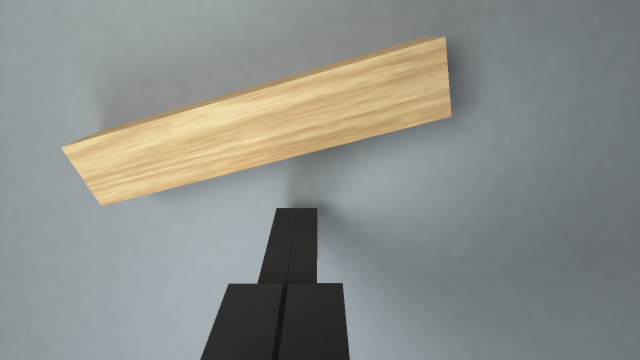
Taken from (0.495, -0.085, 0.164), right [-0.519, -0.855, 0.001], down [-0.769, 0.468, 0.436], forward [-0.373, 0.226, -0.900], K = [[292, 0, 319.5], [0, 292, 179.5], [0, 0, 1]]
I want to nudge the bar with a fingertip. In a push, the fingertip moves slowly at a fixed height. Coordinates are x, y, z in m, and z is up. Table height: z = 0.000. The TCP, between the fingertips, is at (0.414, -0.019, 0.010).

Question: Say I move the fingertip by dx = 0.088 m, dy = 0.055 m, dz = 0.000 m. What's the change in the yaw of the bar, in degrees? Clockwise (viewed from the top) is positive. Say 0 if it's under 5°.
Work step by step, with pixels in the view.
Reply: The push goes from (297, 222) to (128, 152).
In the view, it goes mostly left.
The center of mass is at (257, 124).
The push's line passes below the center of mass.
Pushing left, below the center of mass, turns it clockwise.
Answer: 15

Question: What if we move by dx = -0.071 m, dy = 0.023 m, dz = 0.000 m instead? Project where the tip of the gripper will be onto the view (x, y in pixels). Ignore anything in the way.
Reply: (324, 304)

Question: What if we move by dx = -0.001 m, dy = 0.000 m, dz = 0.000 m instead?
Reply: (298, 223)
